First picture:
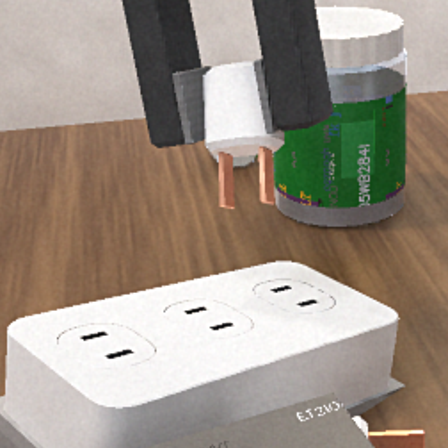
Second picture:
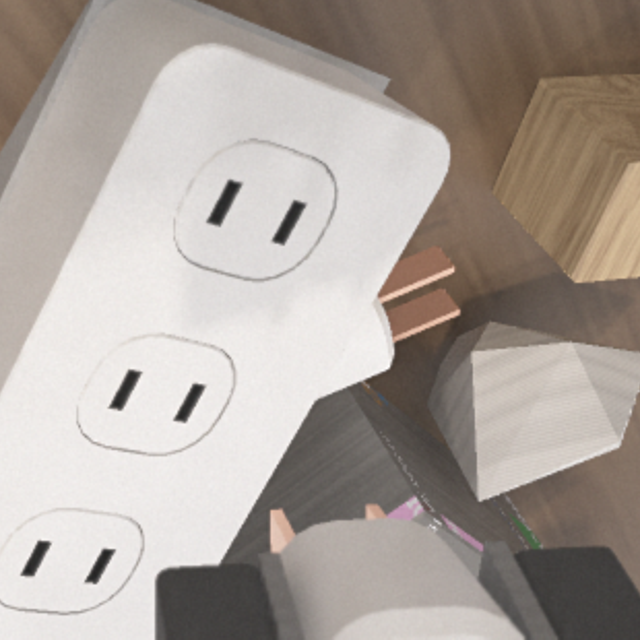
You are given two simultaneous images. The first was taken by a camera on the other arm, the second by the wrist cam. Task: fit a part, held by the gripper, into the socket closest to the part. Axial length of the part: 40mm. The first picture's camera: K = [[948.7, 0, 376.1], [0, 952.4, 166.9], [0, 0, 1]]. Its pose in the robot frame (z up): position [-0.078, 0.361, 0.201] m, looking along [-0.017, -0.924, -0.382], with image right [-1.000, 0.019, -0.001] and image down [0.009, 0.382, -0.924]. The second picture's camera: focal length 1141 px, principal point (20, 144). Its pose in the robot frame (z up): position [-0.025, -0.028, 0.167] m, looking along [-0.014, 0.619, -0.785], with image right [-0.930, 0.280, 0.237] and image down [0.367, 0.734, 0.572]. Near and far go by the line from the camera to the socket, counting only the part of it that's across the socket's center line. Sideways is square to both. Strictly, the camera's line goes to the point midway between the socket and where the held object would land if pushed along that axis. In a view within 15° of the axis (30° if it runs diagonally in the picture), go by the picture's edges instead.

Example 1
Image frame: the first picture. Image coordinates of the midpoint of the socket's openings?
(208, 318)

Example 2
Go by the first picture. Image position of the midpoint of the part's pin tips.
(247, 205)

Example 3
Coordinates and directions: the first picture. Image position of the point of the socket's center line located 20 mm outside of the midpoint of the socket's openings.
(214, 254)

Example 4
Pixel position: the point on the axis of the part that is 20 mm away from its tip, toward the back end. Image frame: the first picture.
(244, 137)

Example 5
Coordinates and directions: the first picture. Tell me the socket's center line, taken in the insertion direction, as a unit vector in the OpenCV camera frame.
[-0.13, 0.96, 0.25]

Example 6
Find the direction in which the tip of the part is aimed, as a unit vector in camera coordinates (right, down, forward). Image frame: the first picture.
[0.06, 0.98, -0.18]

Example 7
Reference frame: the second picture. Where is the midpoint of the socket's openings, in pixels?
(158, 396)

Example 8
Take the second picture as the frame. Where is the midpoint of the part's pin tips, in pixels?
(323, 528)

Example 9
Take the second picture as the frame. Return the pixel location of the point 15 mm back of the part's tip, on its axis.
(356, 583)

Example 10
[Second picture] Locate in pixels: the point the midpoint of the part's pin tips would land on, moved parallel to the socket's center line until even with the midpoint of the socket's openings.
(201, 371)

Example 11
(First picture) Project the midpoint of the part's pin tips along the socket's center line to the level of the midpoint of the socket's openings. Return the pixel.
(235, 320)

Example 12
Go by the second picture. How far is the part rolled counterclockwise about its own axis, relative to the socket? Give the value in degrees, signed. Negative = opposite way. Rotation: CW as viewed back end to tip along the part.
25

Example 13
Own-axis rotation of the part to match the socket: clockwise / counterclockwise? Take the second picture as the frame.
Clockwise

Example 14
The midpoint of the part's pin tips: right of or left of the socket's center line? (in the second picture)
Right

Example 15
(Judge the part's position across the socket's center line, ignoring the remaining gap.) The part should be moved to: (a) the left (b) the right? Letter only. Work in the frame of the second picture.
a

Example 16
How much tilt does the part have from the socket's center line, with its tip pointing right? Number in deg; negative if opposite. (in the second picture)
4

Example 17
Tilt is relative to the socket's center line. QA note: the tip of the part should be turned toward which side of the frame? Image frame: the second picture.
Left

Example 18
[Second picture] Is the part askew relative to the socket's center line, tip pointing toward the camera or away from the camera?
Away

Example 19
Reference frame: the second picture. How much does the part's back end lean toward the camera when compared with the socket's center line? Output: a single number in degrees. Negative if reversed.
27

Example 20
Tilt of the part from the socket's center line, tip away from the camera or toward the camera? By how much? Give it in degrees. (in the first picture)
Toward, 26 degrees

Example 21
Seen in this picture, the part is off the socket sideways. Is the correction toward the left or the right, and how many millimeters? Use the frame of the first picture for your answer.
Toward the left, 7.9 mm

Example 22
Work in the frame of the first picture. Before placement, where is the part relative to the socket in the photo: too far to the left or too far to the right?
It's too far to the right.
